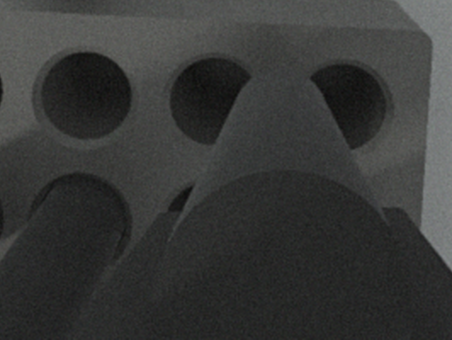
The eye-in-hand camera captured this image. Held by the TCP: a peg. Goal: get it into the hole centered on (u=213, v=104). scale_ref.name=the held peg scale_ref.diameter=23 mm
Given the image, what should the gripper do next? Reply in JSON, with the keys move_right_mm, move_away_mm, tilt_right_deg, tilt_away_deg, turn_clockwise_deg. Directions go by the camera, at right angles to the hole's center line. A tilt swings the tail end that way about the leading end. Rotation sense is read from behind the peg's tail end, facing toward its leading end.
{"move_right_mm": -17.3, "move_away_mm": 4.0, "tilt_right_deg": 1, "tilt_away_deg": 10, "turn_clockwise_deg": 0}
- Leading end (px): [280, 115]
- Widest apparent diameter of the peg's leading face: 95 px
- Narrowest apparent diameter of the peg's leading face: 92 px
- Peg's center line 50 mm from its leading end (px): [280, 155]
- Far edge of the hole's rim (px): [207, 147]
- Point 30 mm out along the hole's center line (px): [201, 145]
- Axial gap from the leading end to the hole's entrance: 0.0135 m
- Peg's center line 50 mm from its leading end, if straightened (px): [280, 207]
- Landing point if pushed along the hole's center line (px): [280, 98]
